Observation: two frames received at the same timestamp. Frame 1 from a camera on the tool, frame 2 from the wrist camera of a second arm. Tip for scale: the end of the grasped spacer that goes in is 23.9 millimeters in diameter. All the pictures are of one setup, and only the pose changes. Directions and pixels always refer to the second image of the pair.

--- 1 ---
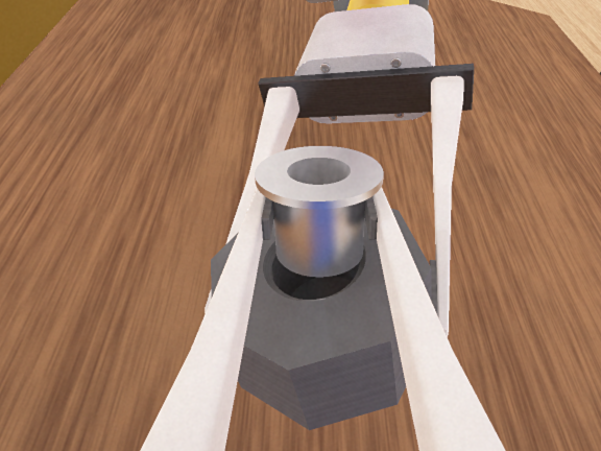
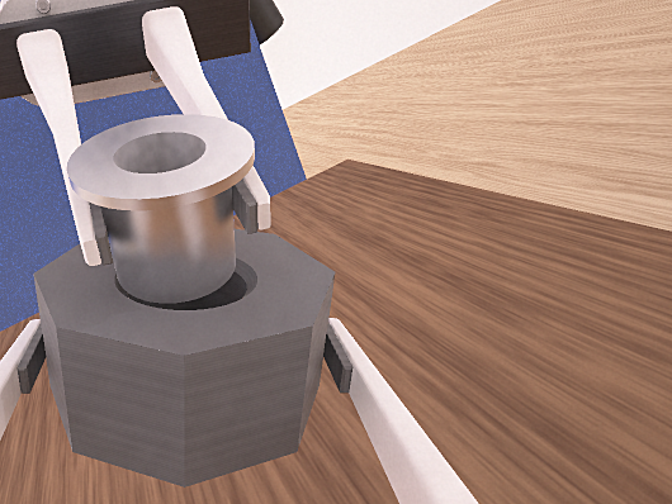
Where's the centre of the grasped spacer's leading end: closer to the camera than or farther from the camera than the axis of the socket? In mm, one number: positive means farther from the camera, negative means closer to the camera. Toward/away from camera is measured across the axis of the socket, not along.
-0.8

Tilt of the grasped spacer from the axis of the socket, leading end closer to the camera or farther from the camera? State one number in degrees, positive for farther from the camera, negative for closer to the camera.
12

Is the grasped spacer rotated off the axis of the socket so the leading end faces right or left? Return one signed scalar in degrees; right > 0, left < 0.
6

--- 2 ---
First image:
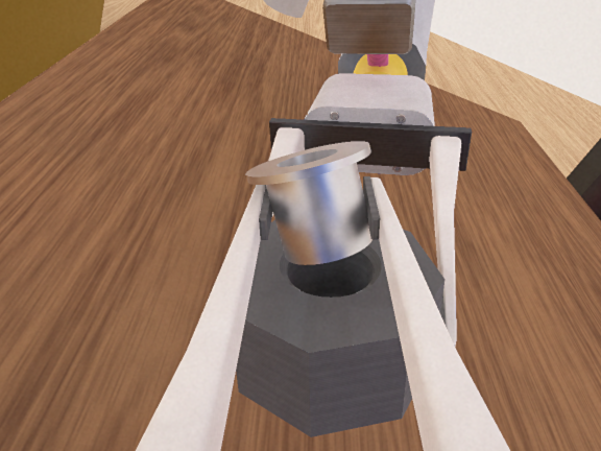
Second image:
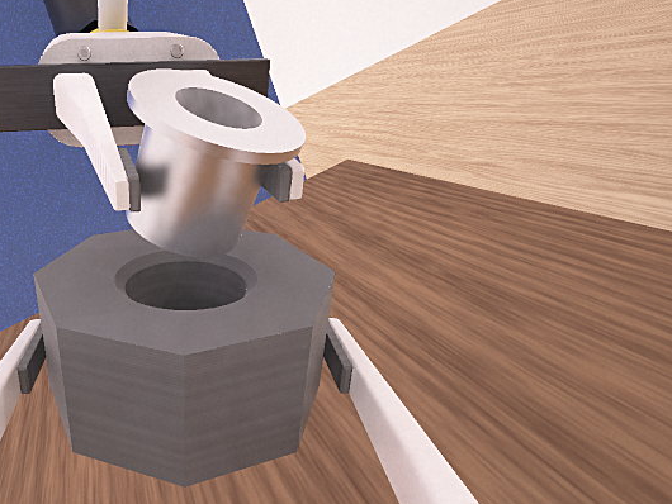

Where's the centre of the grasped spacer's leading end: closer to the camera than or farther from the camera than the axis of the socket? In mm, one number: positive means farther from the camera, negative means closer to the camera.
5.4

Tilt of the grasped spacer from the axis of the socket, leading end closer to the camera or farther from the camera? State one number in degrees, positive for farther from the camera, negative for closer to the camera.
12

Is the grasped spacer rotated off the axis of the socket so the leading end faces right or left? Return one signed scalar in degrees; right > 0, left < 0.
-15
